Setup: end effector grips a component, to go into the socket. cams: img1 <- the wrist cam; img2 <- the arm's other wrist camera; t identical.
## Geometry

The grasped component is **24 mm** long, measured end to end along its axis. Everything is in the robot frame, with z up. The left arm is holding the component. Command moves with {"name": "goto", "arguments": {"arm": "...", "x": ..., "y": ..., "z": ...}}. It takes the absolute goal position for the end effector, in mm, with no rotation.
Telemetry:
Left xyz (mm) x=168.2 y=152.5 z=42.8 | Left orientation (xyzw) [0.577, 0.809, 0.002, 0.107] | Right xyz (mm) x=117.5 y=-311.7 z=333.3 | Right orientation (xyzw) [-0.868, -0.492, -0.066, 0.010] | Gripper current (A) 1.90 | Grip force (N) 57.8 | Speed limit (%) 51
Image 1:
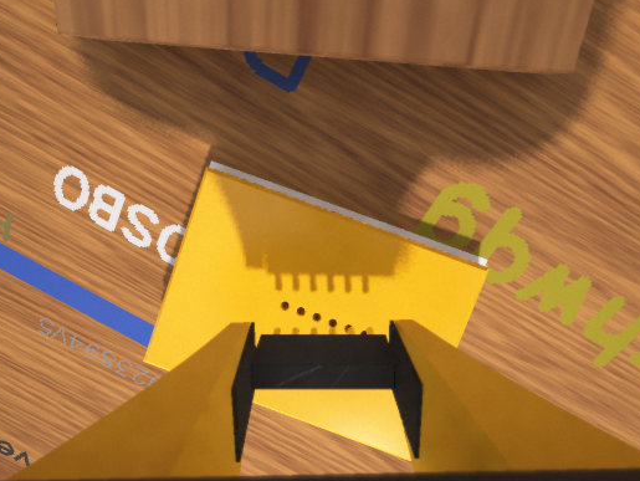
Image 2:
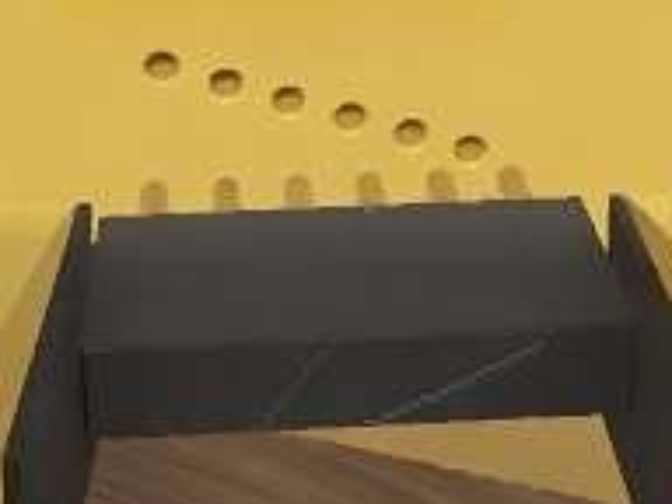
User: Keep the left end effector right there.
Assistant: {"name": "goto", "arguments": {"arm": "left", "x": 168.2, "y": 152.5, "z": 42.8}}
